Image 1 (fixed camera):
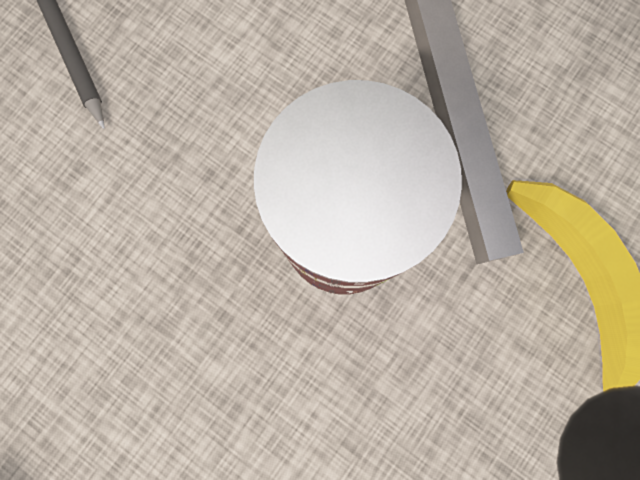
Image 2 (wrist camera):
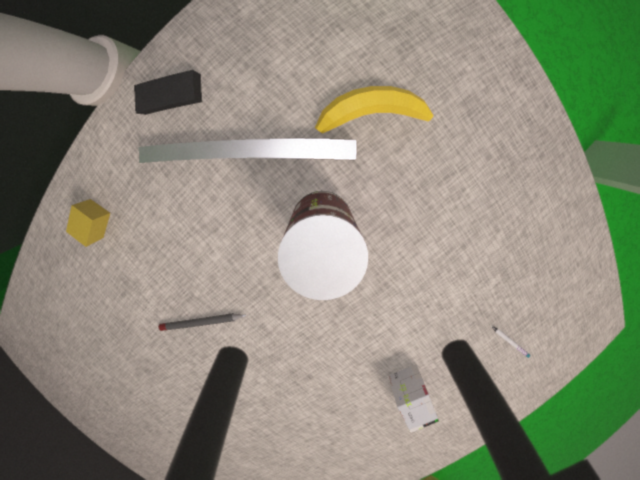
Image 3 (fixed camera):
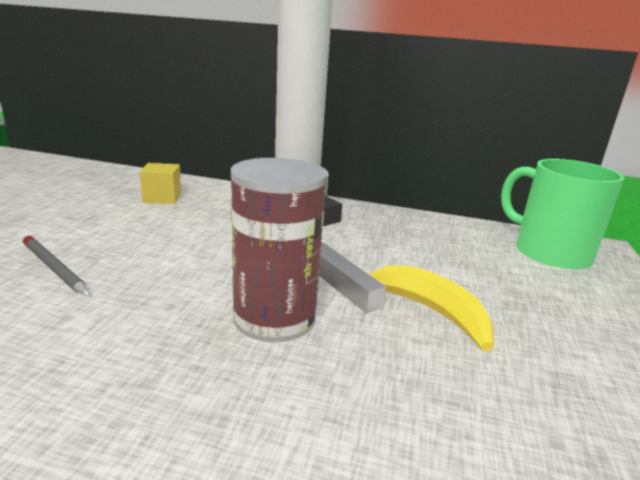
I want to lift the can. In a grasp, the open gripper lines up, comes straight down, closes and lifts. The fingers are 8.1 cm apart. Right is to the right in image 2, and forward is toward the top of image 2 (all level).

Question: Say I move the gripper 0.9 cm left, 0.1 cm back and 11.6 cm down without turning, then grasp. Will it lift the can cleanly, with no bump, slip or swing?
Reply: Yes

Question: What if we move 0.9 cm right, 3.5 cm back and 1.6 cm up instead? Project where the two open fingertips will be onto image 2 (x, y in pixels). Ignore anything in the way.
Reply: [273, 440] and [452, 428]

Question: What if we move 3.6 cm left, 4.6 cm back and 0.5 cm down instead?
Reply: [196, 412] and [351, 419]

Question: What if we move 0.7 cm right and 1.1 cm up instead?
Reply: [262, 375] and [465, 365]

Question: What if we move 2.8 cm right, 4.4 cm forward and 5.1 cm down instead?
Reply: [316, 222] and [466, 221]
